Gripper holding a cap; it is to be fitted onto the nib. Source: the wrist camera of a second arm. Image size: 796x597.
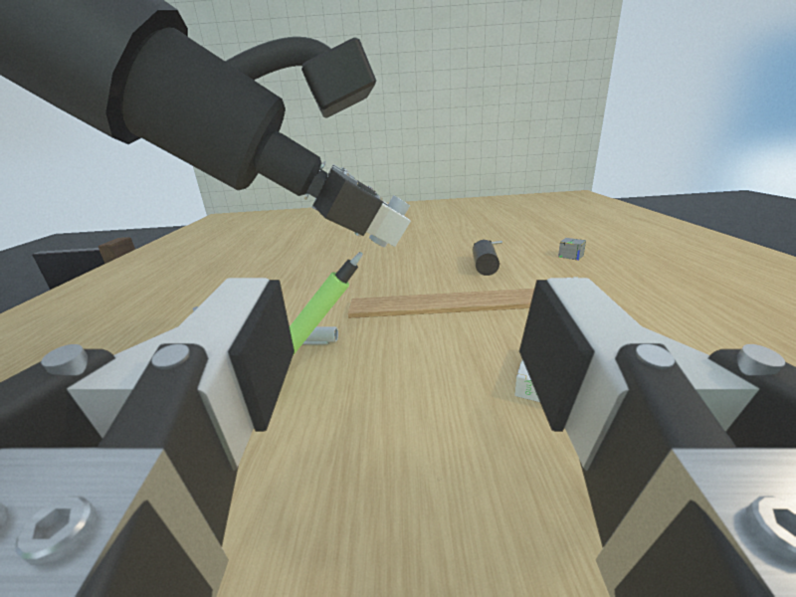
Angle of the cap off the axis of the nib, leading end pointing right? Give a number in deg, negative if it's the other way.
+8
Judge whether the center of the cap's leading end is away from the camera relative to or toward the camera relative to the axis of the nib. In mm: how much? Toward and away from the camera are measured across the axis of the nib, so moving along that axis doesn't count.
Can't tell exactly from this view: somewhere between 2.0 mm toward and 13.0 mm away. A closer look or another angle would help.
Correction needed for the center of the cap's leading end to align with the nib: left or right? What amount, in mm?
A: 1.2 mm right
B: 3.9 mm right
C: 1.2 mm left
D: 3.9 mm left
D
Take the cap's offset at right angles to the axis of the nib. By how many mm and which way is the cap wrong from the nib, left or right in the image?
3.9 mm right
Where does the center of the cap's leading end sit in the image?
(376, 242)
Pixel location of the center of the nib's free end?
(361, 252)
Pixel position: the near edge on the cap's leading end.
(376, 243)
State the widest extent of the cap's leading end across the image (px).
19 px
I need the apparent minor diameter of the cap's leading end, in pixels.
3 px
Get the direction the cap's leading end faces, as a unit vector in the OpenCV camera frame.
[-0.52, 0.82, 0.24]
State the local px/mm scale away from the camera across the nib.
0.3
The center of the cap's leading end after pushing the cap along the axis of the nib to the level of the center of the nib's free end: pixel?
(367, 254)
